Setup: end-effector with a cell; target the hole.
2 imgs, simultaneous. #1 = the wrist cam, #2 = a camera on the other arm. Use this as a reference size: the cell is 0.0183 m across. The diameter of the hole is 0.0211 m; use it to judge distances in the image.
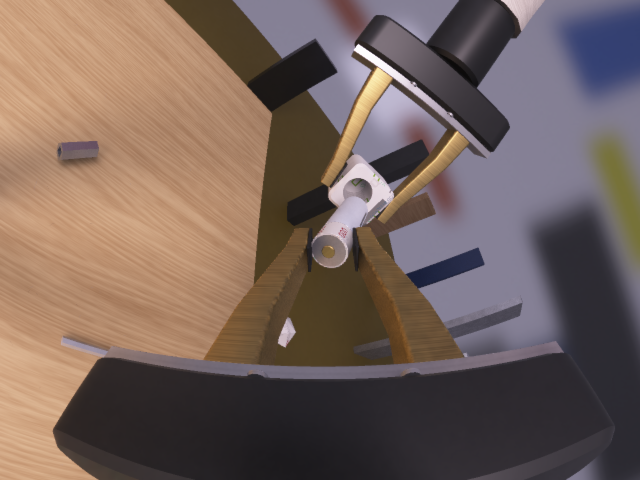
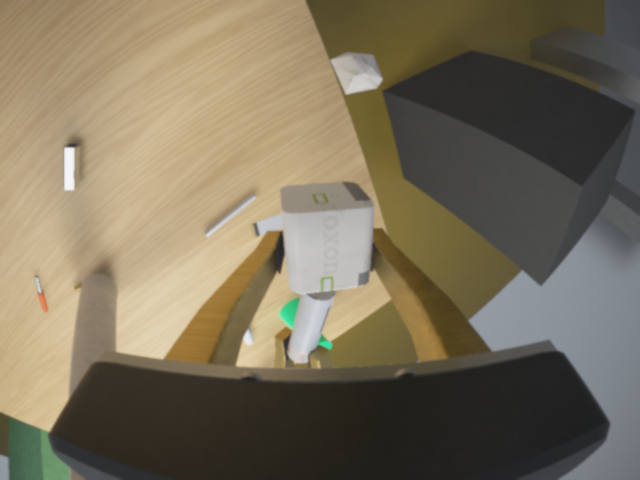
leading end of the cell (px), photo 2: (319, 288)
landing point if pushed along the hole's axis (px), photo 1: (352, 201)
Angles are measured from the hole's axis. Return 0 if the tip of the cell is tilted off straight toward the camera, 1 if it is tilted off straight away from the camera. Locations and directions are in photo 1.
1
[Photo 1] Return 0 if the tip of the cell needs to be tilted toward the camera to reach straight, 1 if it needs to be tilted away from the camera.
0
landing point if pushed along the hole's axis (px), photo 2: (319, 263)
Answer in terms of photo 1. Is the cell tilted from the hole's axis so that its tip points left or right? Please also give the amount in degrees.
right, 14°
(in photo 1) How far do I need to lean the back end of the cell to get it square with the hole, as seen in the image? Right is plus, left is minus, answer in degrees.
14°
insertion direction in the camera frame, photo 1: [0.03, -0.44, 0.90]
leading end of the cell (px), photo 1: (354, 209)
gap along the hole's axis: 16 mm
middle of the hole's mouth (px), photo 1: (357, 192)
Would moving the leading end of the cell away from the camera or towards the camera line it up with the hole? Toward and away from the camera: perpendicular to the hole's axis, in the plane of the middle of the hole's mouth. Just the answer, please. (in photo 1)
towards
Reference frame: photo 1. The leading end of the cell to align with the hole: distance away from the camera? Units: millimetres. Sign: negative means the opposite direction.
-6
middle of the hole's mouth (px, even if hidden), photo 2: (316, 272)
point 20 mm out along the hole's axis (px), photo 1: (360, 201)
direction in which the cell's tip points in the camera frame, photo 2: [0.21, -0.80, -0.56]
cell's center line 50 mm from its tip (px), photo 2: (304, 340)
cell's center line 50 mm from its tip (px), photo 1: (336, 238)
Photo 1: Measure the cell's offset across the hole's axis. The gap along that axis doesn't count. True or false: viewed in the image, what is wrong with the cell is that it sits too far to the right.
False
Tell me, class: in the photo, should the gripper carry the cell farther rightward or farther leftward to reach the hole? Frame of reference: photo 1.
It should carry it farther rightward.
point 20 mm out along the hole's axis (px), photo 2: (318, 303)
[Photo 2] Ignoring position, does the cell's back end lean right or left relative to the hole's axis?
left
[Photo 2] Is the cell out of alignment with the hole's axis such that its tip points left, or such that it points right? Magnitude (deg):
right, 13°
